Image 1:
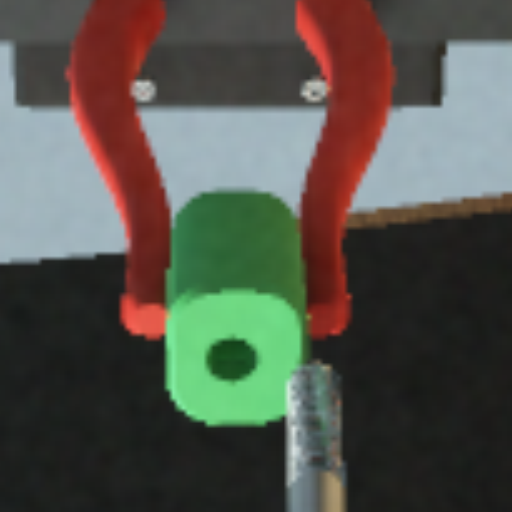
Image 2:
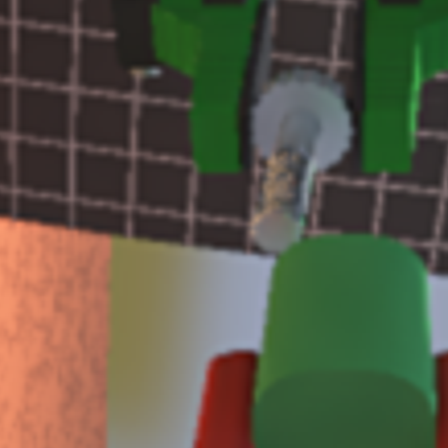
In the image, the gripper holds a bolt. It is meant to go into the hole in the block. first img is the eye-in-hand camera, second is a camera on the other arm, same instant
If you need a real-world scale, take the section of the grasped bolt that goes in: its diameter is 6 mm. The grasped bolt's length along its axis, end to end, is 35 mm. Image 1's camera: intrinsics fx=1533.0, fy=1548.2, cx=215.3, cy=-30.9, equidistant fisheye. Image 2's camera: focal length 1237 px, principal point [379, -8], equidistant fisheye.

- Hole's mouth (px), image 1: [231, 360]
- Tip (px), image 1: [314, 381]
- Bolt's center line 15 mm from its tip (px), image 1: [315, 470]
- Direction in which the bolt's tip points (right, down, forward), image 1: [0.04, -0.43, 0.90]
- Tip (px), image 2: [275, 232]
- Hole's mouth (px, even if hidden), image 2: [355, 309]
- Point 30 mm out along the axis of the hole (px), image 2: [359, 173]
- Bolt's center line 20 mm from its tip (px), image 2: [293, 160]
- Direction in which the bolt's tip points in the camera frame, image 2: [-0.04, 0.30, -0.95]
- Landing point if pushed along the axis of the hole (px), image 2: [269, 281]
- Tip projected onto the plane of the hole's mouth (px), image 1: [309, 334]
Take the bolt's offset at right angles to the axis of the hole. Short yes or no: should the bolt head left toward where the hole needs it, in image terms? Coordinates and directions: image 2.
No
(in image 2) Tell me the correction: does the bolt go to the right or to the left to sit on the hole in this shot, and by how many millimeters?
To the right, 9.8 millimeters
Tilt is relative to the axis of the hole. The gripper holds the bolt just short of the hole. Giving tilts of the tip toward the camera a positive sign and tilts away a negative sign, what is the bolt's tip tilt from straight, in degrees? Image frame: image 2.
+5°
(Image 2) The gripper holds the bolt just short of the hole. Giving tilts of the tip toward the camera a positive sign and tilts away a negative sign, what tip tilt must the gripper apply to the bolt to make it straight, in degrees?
-5°
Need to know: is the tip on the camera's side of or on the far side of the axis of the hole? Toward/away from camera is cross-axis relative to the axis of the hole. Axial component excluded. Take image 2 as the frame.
Camera's side
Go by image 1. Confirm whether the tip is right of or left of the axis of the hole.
Right
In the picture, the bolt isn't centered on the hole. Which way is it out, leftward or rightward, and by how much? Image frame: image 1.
Rightward, 9.8 mm
